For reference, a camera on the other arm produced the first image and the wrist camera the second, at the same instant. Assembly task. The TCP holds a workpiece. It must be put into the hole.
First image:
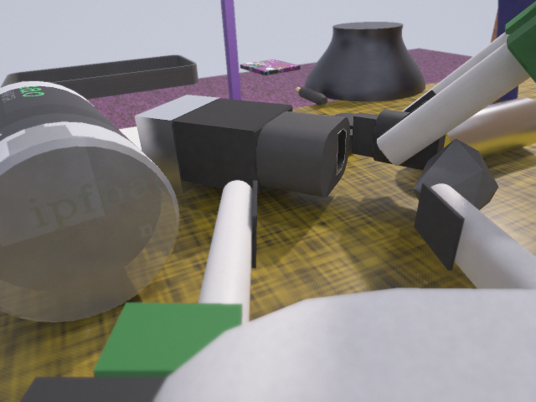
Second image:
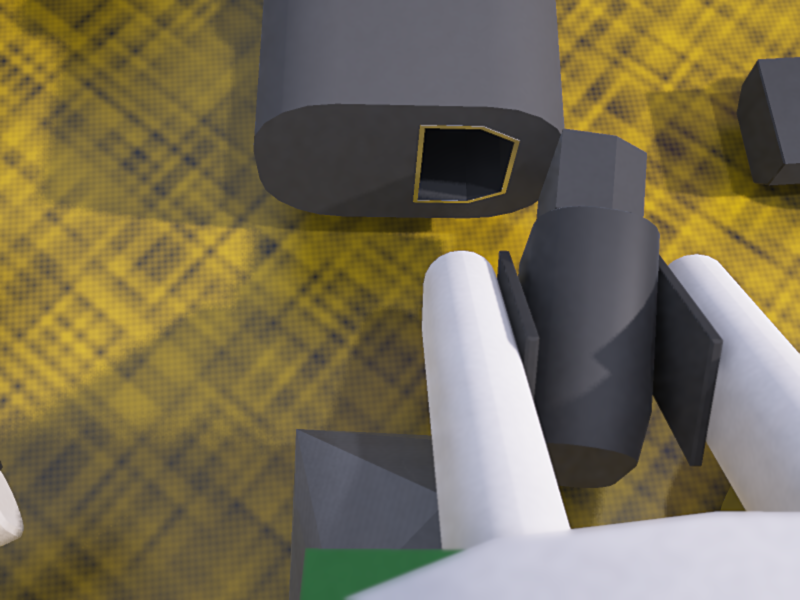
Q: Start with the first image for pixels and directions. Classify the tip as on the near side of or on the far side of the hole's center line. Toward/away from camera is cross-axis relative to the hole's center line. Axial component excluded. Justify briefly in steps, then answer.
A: The first image: tip at x=356, y=131, hole at x=341, y=150
The second image: tip at x=591, y=171, hole at x=464, y=167
Let g be the gap along the axis, d the offset away from the first image's camera, and s the offset downward in the first image
s ≈ -10.2 mm
In the first image it looks 6.3 mm out along the axis: 0.97 g + 0.26 d + 0.01 s = 6.3
In the second image it looks 17.8 mm across the axis (right is positive): 0.89 d - 0.45 s = 17.8
Solving: g = 2.6 mm, d = 14.8 mm
So: far side
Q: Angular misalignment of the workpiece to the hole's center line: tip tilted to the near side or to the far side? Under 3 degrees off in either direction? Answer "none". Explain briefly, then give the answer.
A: If it were straight, the workpiece would be seen about 77° from end-on
It's seen about 69° from end-on
Its rear end leans 77 - 69 = 8° to the near side, so its tip points to the far side
So: far side
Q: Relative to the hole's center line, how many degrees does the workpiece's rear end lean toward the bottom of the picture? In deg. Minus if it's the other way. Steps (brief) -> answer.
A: Tip at x=356, y=131
30 mm back along its center line: x=414, y=141
If it were straight, that would be at x=416, y=138
The difference has a component of 3.3 px toward the bottom of the picture
At about 2.09 px/mm, that's 3.3 / 2.09 = 1.6 mm
Its rear end leans asin(1.6 / 30) = 3° that way, so its tip points toward the top of the picture
So: 3
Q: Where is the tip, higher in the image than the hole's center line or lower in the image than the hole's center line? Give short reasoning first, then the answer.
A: Tip at x=356, y=131, hole at x=341, y=150
Gap along the axis ≈ 2.7 mm
Pushed straight in, it lands at x=351, y=131
Its miss has a component of 20.2 px toward the top of the picture
Scale that way ≈ 1.98 px/mm
Offset = 20.2 / 1.98 = 10.2 mm
So: higher
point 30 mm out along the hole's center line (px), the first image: x=403, y=158
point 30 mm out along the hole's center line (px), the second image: x=469, y=364
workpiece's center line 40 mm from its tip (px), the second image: x=570, y=449
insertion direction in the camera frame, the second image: [0.00, -0.93, 0.37]
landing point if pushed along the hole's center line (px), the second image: x=590, y=154
